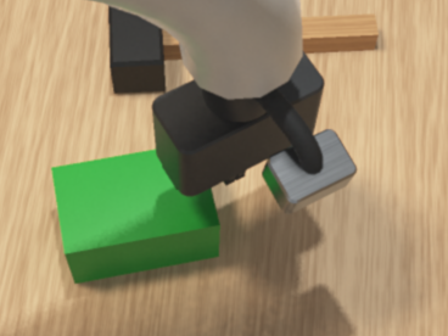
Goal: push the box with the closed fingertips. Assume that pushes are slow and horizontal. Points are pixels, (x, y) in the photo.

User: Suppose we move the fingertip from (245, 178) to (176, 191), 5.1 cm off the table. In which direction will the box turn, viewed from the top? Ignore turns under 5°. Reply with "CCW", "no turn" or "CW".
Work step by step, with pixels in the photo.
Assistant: In the photo, it goes mostly left.
The center of mass is at (137, 213). Projected to the push's height, it's at (135, 200).
The push's line passes through the center of mass.
Pushing left, through the center of mass, slides it with almost no turn.
Answer: no turn
